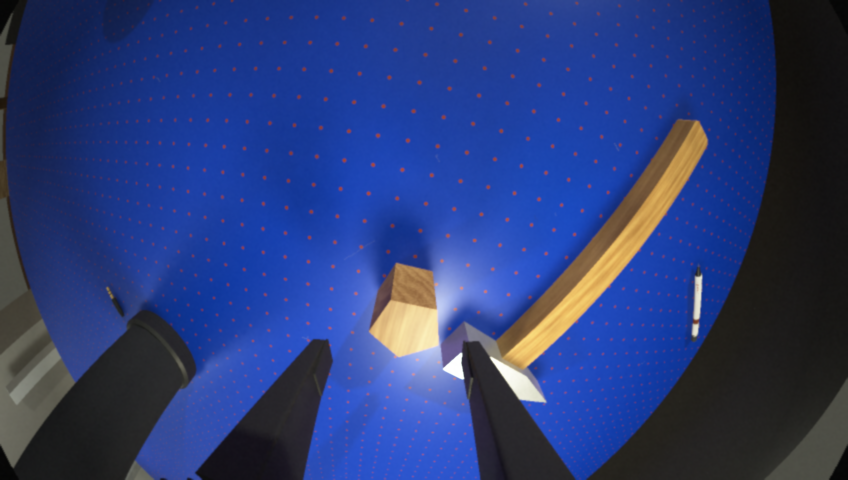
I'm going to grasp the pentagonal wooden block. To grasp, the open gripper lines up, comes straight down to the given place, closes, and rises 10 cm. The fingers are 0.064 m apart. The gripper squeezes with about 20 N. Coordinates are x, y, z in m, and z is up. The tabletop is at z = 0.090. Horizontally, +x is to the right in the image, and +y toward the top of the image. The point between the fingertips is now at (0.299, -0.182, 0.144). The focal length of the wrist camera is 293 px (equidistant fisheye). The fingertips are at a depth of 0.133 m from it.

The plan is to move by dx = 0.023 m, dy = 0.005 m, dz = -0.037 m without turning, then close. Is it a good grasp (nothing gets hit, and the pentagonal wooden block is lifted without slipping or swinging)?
No

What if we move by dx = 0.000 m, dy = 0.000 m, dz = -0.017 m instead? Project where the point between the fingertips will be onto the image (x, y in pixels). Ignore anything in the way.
(397, 332)

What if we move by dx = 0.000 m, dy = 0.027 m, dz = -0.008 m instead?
(393, 297)

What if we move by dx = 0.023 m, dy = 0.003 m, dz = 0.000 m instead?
(443, 347)

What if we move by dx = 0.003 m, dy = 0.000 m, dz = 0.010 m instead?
(401, 366)

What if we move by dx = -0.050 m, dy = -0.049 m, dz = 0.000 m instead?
(318, 407)

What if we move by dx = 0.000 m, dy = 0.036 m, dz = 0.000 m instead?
(391, 288)

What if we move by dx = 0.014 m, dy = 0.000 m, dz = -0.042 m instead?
(423, 305)
